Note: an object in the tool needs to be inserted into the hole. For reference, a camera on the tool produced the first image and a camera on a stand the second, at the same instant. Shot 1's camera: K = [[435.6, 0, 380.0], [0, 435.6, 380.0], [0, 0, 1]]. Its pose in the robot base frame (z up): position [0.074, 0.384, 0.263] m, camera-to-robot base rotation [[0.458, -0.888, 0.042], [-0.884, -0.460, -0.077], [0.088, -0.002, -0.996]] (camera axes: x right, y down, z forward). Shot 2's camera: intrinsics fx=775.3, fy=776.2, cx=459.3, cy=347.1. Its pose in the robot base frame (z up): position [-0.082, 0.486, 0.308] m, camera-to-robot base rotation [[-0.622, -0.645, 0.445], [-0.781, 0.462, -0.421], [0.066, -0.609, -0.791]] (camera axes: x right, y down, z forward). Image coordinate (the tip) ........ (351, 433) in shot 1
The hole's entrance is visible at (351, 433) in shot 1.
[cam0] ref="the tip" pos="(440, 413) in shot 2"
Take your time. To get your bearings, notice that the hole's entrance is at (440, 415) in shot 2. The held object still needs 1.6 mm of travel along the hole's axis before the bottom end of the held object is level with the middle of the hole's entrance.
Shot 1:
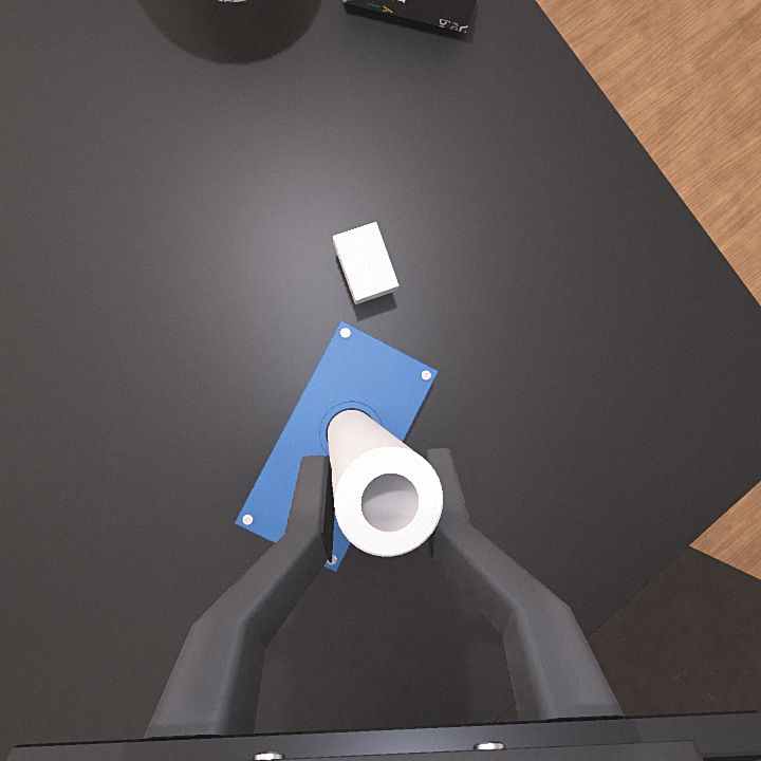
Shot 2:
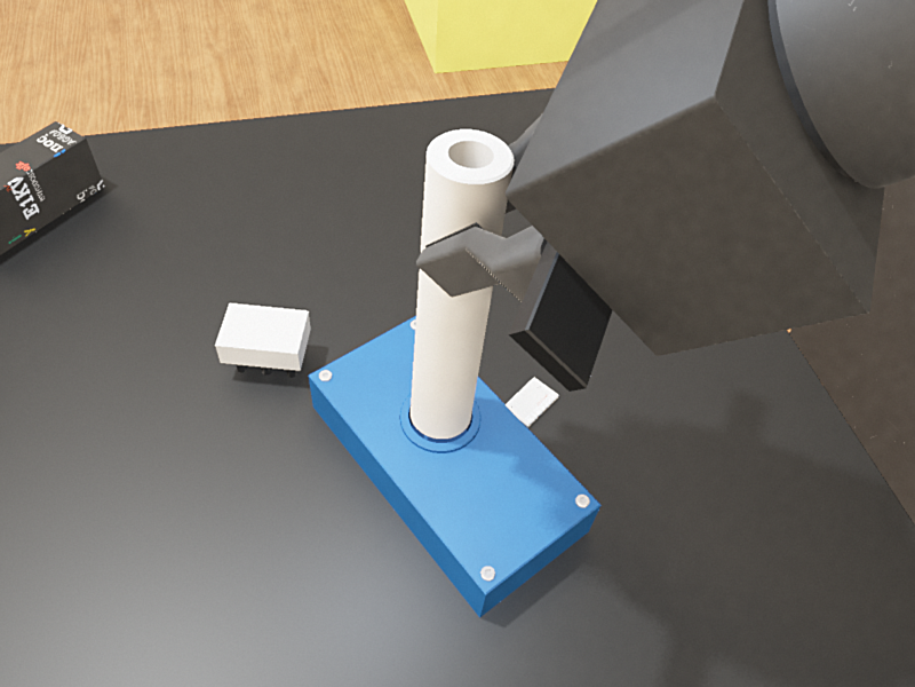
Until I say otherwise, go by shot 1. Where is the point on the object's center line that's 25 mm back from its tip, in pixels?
(355, 440)
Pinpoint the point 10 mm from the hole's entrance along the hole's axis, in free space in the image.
(352, 435)
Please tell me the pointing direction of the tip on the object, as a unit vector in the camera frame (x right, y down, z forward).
[-0.13, 0.00, 0.99]
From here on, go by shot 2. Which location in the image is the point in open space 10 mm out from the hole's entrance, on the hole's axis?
(441, 402)
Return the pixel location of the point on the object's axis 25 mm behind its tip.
(445, 377)
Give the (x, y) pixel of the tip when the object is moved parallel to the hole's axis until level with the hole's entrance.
(440, 415)
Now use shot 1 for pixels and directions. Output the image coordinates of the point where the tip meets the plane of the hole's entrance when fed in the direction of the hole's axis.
(351, 433)
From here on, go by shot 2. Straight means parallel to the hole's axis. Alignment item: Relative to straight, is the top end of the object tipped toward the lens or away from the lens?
The top end is tipped 2° away from the lens.
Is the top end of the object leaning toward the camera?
No
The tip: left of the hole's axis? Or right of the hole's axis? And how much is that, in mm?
0.0 mm
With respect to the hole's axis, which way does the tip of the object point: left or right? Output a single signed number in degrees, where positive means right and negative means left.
-1
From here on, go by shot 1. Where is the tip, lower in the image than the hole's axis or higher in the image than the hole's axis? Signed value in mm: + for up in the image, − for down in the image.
0.0
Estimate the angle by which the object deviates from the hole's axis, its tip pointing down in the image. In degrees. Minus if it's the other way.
0
